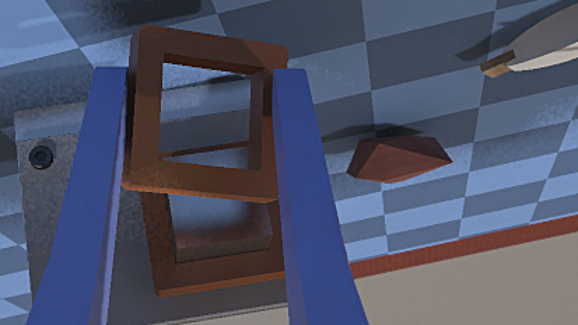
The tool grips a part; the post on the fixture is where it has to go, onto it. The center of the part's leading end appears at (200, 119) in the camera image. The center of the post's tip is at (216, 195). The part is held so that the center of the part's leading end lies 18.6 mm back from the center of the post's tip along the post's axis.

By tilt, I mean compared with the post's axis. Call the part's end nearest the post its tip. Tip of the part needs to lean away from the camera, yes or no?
No
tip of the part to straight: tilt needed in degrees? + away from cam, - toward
-10°
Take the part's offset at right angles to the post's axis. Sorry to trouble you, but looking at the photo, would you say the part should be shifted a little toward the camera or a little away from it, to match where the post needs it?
toward
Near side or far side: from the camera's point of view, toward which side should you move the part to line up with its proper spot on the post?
Near side
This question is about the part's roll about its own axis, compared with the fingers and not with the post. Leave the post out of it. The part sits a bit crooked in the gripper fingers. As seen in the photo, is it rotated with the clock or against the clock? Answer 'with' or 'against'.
with
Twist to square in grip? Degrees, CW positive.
-2°
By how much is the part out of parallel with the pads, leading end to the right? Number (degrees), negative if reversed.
-20
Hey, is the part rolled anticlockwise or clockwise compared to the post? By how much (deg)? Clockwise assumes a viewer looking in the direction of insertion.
clockwise, 10 deg
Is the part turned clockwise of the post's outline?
Yes.
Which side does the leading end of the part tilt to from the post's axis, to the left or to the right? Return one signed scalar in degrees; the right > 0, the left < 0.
-19
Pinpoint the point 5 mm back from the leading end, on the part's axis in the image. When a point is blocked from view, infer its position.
(209, 114)
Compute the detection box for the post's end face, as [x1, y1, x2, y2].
[162, 145, 272, 248]
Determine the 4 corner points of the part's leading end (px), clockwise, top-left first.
(130, 32), (274, 54), (270, 204), (119, 189)
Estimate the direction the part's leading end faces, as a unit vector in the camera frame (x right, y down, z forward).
[-0.34, 0.21, 0.92]
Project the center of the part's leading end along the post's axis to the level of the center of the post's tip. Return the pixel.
(198, 152)
